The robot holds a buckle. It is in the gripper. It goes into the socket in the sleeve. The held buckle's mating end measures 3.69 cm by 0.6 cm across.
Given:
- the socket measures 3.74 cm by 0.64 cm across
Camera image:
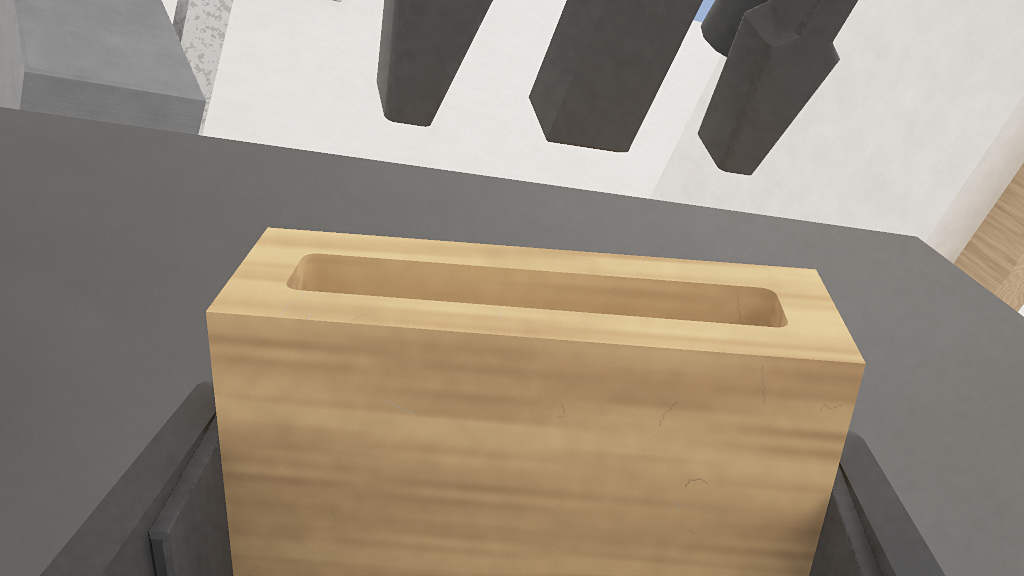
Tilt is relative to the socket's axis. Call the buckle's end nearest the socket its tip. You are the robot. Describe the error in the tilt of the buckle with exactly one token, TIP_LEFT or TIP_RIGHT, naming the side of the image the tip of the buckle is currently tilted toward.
TIP_LEFT

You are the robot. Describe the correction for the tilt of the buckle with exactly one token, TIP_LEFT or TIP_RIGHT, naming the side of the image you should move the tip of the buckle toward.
TIP_RIGHT

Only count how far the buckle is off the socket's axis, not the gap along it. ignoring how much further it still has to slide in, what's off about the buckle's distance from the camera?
it's too far

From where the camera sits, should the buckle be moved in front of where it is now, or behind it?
in front

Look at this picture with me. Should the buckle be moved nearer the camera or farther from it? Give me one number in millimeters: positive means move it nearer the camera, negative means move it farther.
+11.6 mm

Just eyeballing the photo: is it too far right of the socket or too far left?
It's too far right.

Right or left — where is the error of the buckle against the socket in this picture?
Right

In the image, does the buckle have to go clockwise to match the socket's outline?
Yes.

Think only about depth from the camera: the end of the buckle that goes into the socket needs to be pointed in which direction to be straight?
Toward the camera

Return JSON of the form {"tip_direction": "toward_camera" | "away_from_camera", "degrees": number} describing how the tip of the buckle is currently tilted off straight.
{"tip_direction": "away_from_camera", "degrees": 13}

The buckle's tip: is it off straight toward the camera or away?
Away, by 13°.
